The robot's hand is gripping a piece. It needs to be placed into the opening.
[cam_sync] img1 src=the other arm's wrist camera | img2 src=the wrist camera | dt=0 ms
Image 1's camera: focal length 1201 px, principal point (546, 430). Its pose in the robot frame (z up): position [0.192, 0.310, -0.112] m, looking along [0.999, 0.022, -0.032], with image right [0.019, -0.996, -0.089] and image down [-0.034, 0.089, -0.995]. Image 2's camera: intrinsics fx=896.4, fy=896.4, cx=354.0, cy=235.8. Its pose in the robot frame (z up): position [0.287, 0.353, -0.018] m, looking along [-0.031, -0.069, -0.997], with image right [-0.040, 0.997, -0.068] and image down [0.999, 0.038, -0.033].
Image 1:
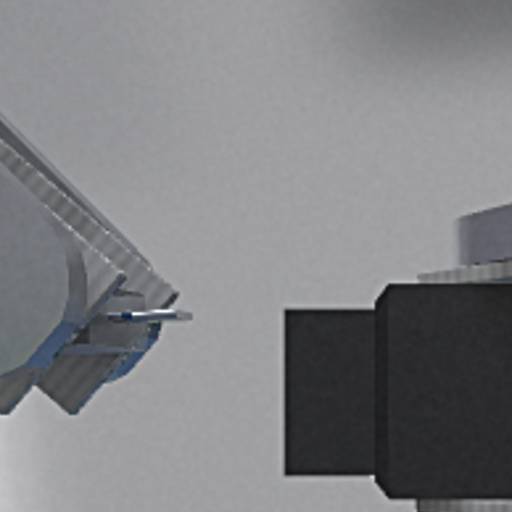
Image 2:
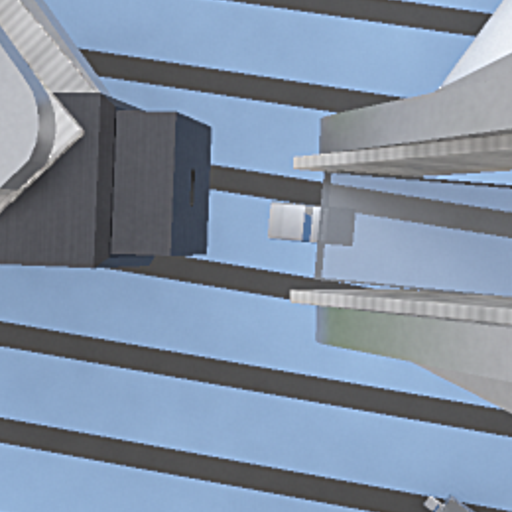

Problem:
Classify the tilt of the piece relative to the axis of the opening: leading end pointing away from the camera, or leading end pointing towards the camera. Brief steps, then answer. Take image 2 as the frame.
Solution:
If it were straight, the piece would be seen about 76° from end-on
It's seen about 78° from end-on
Its back end leans 78 - 76 = 2° away from the camera, so its leading end points towards the camera
Answer: Towards

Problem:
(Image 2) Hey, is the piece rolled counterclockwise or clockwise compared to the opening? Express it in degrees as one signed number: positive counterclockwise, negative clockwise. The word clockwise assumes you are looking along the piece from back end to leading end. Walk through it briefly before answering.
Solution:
Across its leading end, its midline runs from (268, 238) to (271, 201)
Matched to the opening, that would run from (268, 238) to (271, 201)
So it's rolled about 0°
Answer: 0

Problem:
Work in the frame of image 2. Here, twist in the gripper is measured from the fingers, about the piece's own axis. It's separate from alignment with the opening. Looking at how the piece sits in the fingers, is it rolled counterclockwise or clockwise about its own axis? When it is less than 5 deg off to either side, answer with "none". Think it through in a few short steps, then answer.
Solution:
Across its leading end, its midline runs from (268, 238) to (271, 201)
Square in the fingers, that would run from (268, 238) to (271, 201)
So it's rolled about 0°
Answer: none

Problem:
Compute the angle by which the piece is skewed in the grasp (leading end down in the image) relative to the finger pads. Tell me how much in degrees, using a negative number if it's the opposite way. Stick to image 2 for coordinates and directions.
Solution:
-4

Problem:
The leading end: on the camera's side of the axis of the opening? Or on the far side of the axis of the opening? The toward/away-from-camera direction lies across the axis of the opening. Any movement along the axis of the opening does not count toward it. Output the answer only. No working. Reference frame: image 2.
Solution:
Camera's side

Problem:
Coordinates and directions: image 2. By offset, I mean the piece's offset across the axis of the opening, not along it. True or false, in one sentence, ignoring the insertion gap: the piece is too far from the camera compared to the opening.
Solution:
False, it is not too far from the camera.

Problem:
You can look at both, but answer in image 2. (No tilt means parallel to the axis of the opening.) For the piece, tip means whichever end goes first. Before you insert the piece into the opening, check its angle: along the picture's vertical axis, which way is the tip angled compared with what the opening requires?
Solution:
Up

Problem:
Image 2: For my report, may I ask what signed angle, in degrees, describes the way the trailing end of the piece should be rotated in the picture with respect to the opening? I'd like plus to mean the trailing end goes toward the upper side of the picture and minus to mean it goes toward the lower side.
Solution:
+3°
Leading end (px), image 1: (184, 315)
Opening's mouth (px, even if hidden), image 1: (306, 394)
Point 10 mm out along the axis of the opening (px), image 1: (171, 394)
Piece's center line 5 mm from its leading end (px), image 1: (121, 318)
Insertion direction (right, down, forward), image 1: [1.00, 0.00, -0.02]
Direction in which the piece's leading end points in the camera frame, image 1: [1.00, -0.04, -0.08]
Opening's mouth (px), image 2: (192, 187)
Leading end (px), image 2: (269, 219)
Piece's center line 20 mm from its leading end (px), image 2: (478, 239)
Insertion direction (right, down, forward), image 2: [-0.99, -0.03, 0.16]
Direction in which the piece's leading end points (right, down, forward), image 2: [-0.99, -0.09, 0.12]
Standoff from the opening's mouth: 10.0 mm
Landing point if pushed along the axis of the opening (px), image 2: (170, 216)
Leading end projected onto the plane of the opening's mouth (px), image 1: (316, 314)
